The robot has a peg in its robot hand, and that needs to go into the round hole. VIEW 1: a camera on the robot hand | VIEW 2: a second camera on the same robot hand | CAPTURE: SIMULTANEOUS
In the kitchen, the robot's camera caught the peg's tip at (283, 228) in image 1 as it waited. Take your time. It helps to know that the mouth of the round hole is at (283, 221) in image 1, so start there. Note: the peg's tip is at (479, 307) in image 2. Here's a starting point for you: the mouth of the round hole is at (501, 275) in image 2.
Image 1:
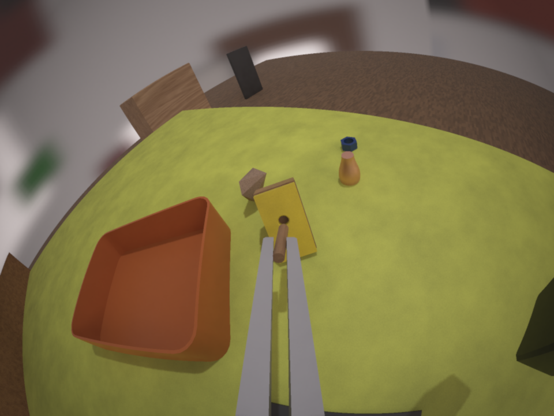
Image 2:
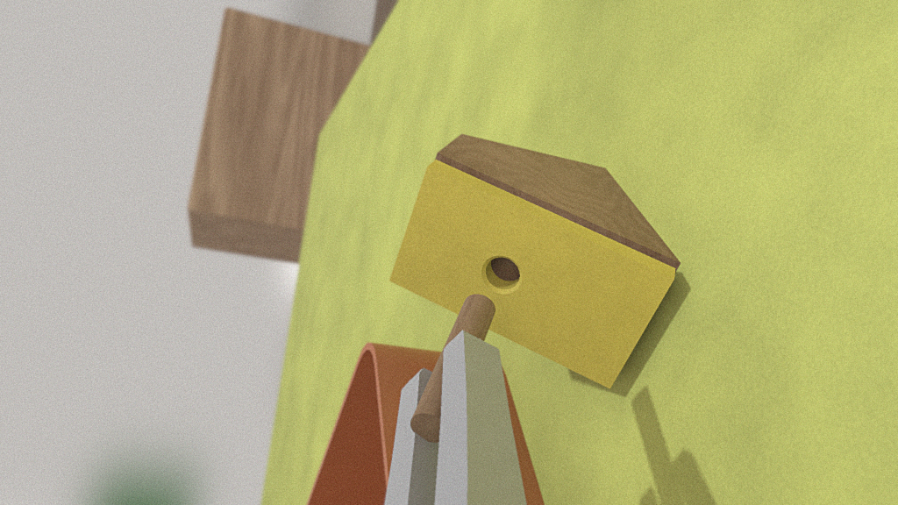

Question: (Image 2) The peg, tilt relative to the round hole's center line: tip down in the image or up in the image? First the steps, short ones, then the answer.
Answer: Tip at (479, 307)
30 mm back along its center line: (438, 407)
If it were straight, that would be at (430, 385)
The difference has a component of 21.8 px down in the image
At about 4.65 px/mm, that's 21.8 / 4.65 = 4.7 mm
Its back end leans asin(4.7 / 30) = 9° that way, so its tip points up in the image
Answer: Up

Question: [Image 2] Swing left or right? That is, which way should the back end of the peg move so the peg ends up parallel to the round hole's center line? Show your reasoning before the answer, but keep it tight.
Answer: Tip at (479, 307)
30 mm back along its center line: (438, 407)
If it were straight, that would be at (430, 385)
The difference has a component of 6.6 px right
At about 5.39 px/mm, that's 6.6 / 5.39 = 1.2 mm
Its back end leans asin(1.2 / 30) = 2° that way, so its tip points left
Answer: Left
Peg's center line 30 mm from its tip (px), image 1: (279, 252)
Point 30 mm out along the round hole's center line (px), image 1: (284, 236)
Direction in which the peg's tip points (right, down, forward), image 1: [0.10, -0.38, 0.92]
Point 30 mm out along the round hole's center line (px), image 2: (462, 338)
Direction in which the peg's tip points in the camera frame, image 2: [0.28, -0.53, 0.80]
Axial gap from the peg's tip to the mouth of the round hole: 16.6 mm
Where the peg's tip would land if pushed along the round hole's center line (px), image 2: (500, 275)
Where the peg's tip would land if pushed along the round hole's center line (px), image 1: (283, 220)
